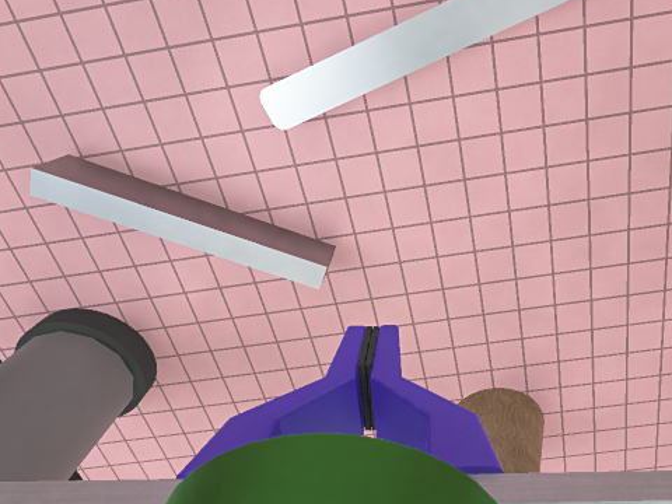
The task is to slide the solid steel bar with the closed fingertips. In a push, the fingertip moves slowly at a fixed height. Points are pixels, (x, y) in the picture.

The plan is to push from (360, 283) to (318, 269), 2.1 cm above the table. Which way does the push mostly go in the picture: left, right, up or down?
left

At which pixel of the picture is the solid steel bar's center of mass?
(195, 222)

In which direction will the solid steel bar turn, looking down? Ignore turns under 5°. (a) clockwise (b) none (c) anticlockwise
b
